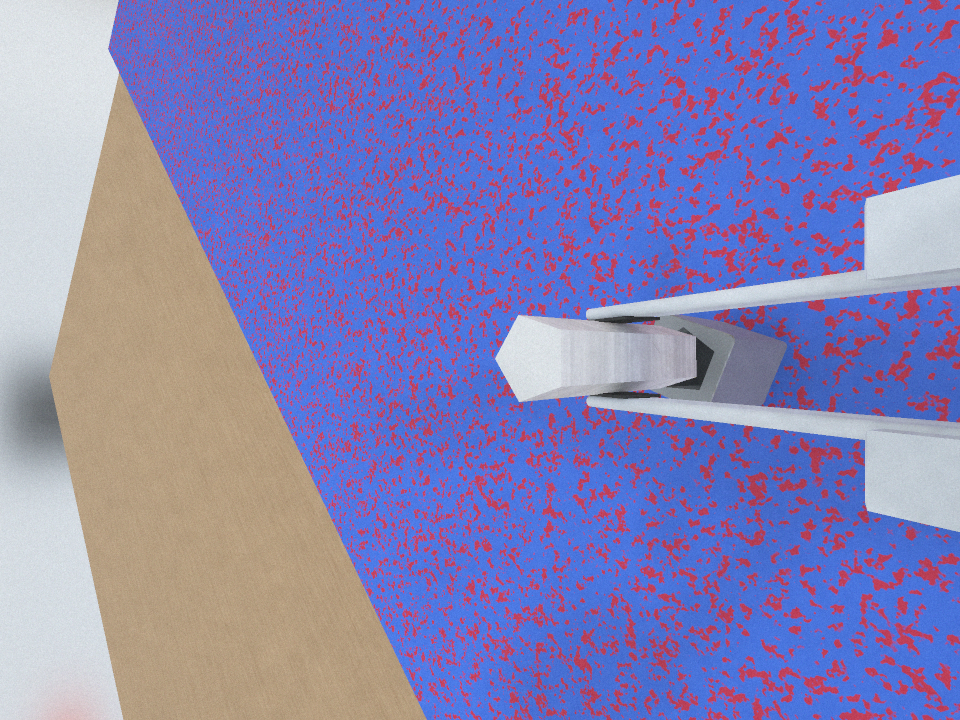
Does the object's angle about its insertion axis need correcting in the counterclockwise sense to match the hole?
No.
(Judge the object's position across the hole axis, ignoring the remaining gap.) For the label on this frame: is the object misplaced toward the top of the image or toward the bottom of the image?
Top
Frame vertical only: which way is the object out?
Toward the top
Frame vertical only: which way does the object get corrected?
Toward the bottom
